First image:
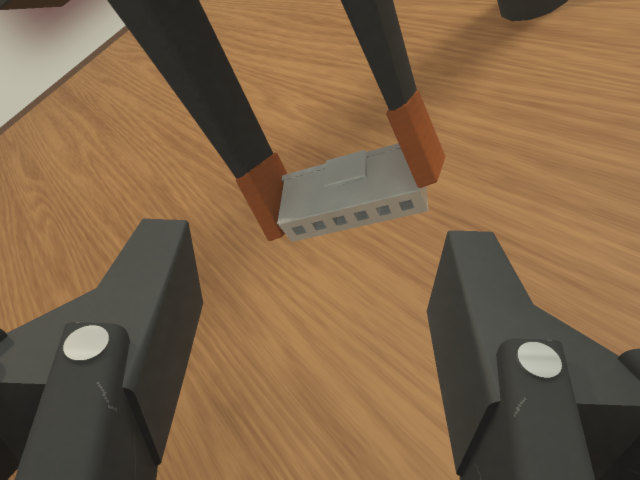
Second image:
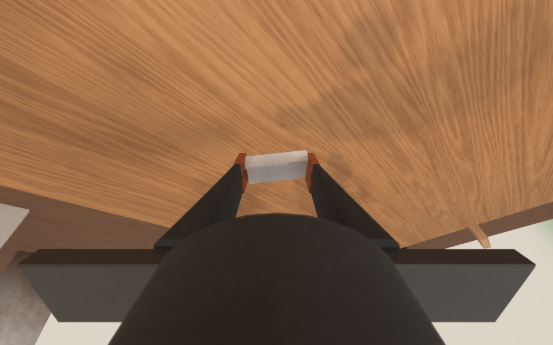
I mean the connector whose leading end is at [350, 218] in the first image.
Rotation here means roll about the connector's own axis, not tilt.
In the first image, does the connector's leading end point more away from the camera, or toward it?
Toward
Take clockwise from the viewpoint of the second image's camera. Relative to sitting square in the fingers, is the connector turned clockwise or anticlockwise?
Anticlockwise
